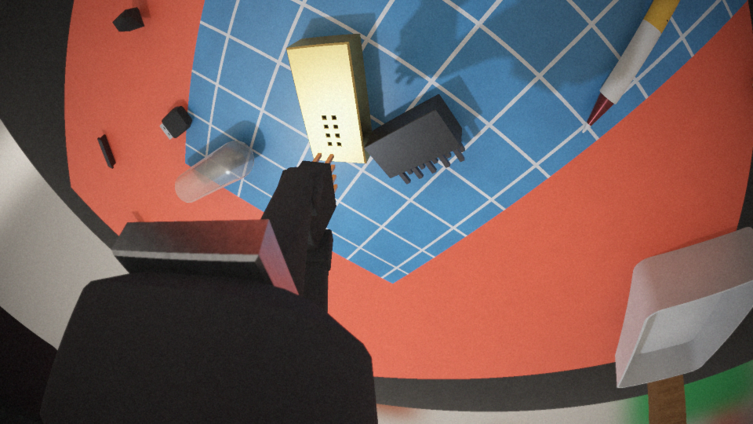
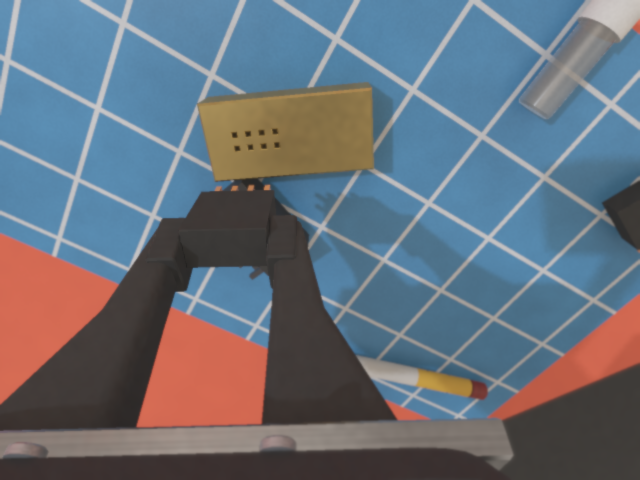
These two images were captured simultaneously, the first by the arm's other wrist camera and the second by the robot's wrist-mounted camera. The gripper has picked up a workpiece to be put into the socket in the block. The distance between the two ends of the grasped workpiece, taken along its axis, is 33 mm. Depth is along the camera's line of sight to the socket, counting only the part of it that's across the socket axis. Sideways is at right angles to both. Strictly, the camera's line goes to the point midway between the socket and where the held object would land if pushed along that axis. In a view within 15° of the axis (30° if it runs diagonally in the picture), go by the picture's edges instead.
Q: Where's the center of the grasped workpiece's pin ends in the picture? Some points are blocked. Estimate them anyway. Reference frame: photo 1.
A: (328, 170)

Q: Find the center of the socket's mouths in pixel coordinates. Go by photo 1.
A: (331, 131)

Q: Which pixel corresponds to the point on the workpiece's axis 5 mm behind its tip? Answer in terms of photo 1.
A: (323, 177)

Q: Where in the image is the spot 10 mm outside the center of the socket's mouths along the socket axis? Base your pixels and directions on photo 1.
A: (324, 142)

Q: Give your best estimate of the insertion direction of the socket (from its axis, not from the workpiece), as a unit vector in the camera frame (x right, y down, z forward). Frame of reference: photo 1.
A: [0.25, -0.71, 0.66]

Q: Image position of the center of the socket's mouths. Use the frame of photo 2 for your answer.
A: (255, 140)

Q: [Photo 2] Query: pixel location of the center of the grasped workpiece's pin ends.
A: (244, 195)

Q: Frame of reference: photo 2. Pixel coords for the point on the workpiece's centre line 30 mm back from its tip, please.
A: (227, 243)

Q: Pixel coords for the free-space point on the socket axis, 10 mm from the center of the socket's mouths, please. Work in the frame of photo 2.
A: (251, 148)

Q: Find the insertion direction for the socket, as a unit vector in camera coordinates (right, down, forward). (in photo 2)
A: [0.02, -0.49, 0.87]

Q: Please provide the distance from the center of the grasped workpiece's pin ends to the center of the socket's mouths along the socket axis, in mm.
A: 29 mm

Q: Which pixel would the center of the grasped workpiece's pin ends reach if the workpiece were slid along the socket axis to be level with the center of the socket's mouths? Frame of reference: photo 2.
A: (258, 165)

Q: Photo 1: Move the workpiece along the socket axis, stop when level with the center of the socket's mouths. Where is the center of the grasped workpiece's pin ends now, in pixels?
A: (350, 132)

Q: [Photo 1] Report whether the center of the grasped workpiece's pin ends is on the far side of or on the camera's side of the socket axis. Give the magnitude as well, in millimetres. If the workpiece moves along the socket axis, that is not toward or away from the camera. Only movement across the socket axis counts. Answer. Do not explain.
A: camera's side, 6 mm

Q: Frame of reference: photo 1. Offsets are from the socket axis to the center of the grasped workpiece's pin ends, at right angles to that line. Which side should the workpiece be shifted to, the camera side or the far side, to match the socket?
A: The far side, 6 mm.

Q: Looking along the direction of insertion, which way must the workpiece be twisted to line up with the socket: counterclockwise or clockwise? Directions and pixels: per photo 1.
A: counterclockwise

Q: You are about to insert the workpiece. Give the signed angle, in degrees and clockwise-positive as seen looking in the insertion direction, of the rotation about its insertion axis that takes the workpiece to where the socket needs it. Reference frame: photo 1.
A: -4°

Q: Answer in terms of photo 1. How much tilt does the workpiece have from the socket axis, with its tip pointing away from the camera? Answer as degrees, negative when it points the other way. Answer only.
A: +2

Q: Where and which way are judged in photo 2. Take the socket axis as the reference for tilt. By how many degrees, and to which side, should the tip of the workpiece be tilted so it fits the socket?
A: 2° to the right
